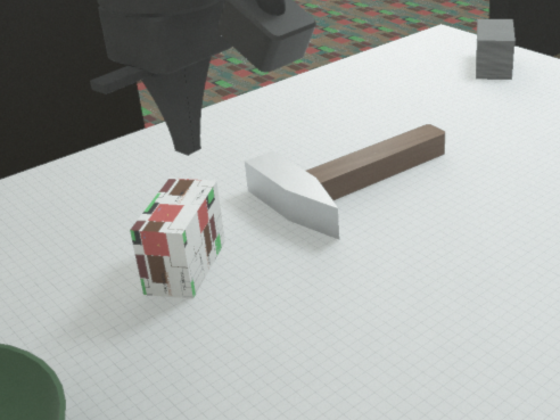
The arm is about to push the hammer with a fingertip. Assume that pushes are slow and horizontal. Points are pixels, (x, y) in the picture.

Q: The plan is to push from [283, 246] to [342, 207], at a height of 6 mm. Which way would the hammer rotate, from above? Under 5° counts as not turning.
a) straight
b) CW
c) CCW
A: c

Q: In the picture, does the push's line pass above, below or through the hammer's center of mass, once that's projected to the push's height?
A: Below it

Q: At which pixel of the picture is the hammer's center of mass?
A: [297, 188]

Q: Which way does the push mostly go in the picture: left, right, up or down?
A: right
